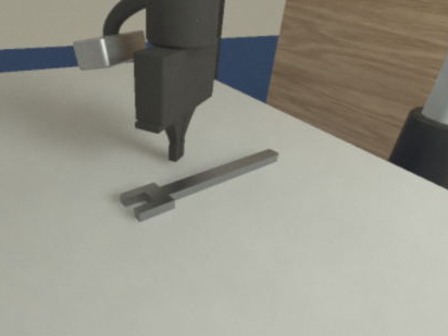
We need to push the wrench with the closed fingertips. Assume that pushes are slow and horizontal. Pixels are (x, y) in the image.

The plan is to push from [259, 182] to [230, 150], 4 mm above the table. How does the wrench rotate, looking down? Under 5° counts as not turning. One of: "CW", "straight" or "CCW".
CCW
